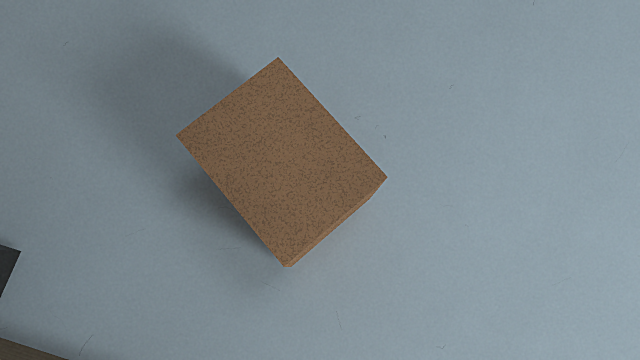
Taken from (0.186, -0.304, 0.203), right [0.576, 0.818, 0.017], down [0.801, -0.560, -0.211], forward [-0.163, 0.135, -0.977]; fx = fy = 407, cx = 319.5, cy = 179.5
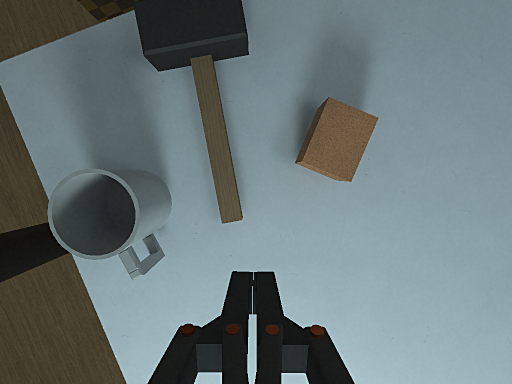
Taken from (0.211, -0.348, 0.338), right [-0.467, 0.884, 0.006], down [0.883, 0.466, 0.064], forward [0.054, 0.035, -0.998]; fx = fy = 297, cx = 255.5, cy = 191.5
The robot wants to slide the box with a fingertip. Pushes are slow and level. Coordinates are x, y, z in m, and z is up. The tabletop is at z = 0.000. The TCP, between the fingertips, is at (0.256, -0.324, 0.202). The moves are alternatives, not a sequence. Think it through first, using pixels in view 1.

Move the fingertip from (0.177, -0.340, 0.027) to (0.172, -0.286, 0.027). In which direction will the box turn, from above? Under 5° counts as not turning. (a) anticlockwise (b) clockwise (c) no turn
Center of mass: (285, 171)
Path: (228, 300) to (328, 215)
Looking along the push, its line passes 0.028 m right of the center of mass.
Pushing on the right turns it counterclockwise.
Answer: a

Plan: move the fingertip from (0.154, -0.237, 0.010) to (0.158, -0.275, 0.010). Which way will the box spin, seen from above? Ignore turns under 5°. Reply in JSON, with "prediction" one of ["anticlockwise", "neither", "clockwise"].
Center of mass: (285, 171)
Path: (386, 135) to (328, 184)
Looking along the push, its line passes 0.015 m left of the center of mass.
Pushing on the left turns it clockwise.
Answer: {"prediction": "clockwise"}

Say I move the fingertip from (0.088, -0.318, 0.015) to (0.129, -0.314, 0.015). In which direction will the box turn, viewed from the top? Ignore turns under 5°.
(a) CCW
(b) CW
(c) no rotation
Center of mass: (285, 171)
Path: (172, 116) to (225, 180)
Looking along the push, its line passes 0.023 m right of the center of mass.
Pushing on the right turns it counterclockwise.
Answer: a
